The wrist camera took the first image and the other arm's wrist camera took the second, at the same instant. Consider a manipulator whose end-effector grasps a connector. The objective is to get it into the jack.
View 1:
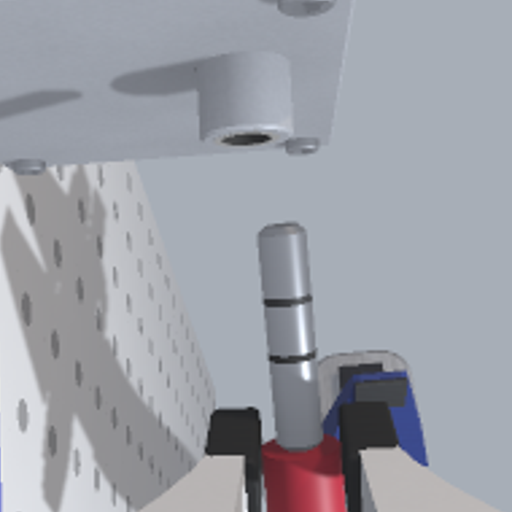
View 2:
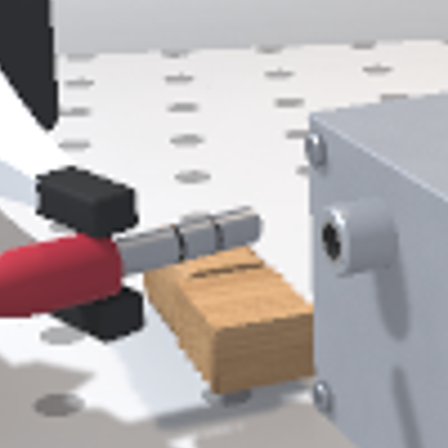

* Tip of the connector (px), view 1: (280, 225)
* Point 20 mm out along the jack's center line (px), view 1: (254, 290)
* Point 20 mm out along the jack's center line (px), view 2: (223, 262)
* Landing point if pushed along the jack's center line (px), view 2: (319, 212)
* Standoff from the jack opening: 12 mm
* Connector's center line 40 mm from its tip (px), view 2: (51, 275)
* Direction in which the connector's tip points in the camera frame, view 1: [-0.11, -0.96, -0.26]

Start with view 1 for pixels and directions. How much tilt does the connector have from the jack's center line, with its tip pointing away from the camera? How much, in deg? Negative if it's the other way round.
-14
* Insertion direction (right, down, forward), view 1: [-0.05, -1.00, -0.02]
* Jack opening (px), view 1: (246, 139)

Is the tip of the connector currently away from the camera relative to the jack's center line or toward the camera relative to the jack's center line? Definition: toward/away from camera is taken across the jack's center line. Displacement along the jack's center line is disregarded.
Toward

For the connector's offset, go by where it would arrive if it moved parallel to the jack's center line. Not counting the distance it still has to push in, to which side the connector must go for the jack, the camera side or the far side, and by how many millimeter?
To the far side, 5 mm.
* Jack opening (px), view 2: (331, 242)
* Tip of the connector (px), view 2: (254, 224)

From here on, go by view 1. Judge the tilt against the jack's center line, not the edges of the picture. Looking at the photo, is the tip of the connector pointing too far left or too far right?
It's pointing too far left.

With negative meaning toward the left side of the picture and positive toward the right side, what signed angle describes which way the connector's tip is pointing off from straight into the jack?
-2°
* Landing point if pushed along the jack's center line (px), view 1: (275, 129)

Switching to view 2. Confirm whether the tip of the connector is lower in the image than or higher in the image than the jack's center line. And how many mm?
Higher, 5 mm

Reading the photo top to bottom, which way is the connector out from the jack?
Toward the top
